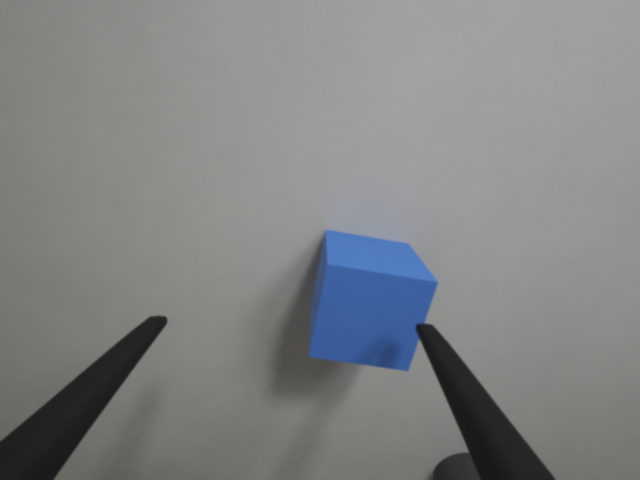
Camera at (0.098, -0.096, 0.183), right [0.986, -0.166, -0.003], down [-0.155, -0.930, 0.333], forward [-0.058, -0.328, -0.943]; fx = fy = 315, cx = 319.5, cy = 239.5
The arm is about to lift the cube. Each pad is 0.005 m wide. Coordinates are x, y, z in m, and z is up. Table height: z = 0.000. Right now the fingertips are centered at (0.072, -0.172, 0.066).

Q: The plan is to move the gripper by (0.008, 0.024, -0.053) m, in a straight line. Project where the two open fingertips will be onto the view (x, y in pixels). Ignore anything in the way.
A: (211, 228) and (401, 234)

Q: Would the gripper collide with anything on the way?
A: Yes.
